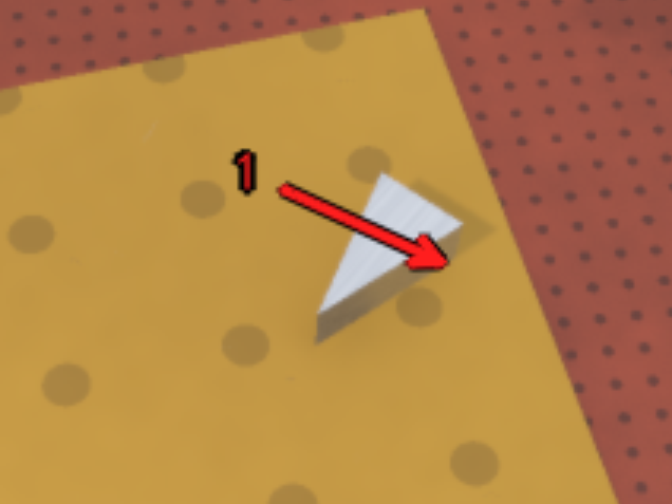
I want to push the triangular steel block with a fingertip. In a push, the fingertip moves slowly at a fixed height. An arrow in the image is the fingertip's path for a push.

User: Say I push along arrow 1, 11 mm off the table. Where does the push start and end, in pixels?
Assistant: From (284, 189) to (440, 261)

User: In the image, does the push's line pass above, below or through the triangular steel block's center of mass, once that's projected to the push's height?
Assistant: Above it

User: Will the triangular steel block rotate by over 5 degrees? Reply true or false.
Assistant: true
